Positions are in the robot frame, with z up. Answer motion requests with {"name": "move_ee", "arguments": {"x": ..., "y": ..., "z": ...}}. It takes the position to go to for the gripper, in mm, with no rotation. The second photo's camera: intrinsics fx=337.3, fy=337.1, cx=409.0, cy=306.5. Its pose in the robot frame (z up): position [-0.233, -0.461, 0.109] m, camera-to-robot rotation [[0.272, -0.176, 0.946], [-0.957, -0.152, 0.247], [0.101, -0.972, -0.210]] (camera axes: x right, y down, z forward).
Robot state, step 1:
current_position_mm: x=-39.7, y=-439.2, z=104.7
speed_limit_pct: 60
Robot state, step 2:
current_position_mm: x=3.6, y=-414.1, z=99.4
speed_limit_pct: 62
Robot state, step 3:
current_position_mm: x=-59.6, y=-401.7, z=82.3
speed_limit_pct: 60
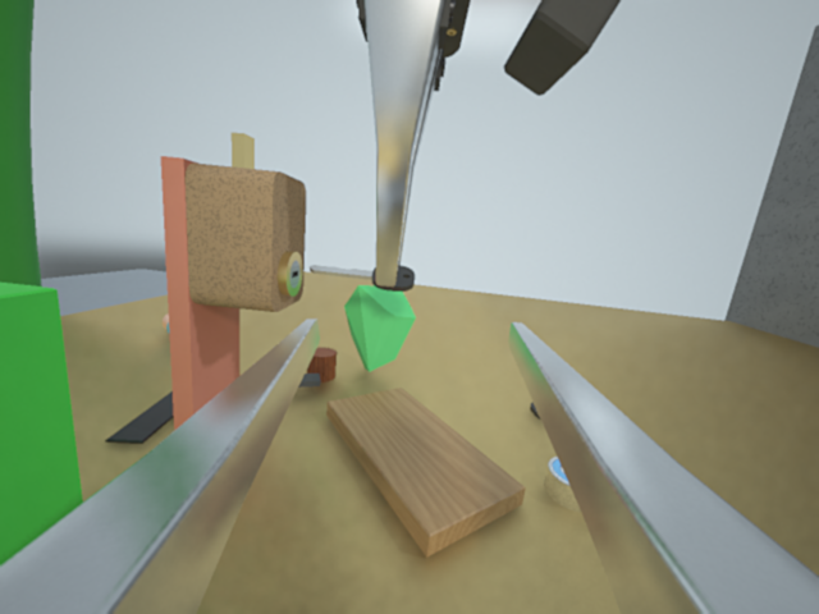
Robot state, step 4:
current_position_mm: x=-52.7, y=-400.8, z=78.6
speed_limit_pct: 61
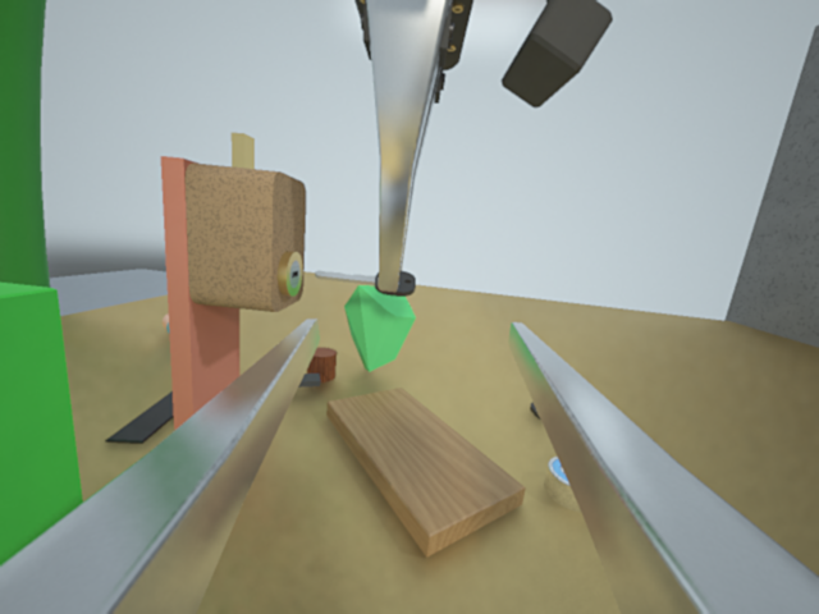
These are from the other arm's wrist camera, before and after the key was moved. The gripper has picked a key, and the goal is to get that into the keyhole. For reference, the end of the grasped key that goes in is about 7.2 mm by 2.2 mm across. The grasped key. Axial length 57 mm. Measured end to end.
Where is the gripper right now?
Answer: x=-52.7, y=-400.8, z=78.6
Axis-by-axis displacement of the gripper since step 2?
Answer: x=-56.3, y=13.3, z=-20.8
